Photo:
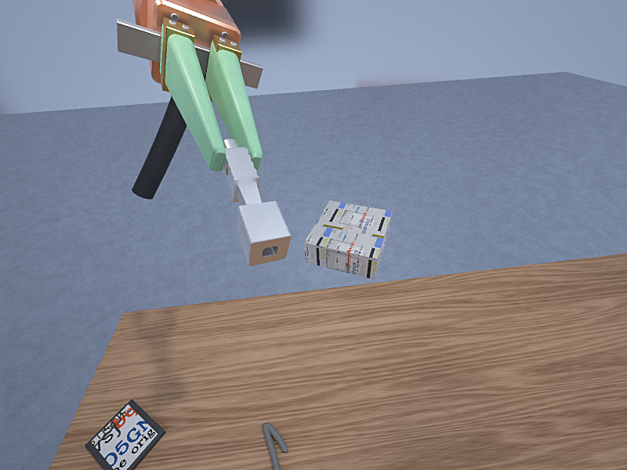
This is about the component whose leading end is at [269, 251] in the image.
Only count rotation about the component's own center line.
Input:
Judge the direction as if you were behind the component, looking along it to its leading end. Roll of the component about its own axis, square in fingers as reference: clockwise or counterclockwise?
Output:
clockwise
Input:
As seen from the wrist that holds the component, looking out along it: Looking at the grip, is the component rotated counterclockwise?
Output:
no
